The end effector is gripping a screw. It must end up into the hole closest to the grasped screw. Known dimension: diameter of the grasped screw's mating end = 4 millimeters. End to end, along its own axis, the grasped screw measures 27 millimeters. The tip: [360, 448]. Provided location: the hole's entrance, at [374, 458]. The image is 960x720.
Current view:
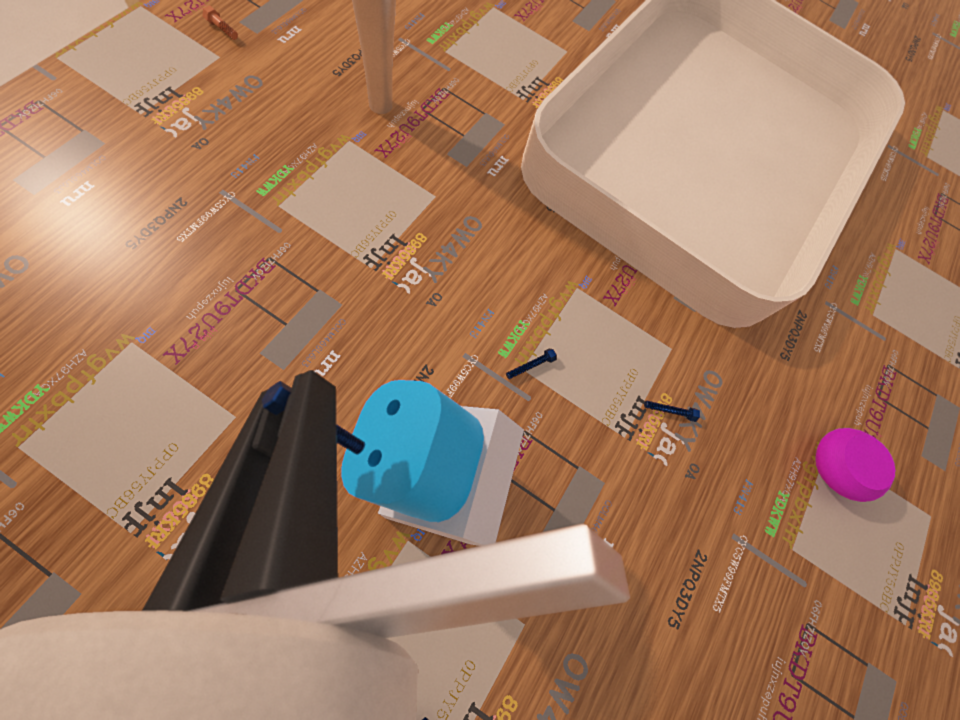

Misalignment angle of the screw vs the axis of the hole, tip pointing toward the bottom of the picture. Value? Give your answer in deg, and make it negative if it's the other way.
6
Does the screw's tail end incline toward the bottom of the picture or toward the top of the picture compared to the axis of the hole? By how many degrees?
6 degrees up
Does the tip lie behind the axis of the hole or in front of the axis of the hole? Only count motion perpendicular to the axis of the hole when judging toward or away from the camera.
in front
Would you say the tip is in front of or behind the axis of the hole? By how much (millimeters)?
5.0 mm in front
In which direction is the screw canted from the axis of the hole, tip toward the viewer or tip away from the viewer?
toward
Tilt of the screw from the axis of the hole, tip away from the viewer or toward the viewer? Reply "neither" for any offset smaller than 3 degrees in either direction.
toward
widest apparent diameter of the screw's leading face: 15 px
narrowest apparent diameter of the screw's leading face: 8 px
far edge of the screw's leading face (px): [356, 446]
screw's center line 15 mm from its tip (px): [314, 419]
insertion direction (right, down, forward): [0.50, 0.45, 0.73]
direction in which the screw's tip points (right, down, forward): [0.59, 0.56, 0.58]
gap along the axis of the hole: 10.9 mm
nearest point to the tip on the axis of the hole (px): [347, 445]
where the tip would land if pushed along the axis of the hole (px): [387, 460]
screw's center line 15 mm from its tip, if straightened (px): [316, 427]
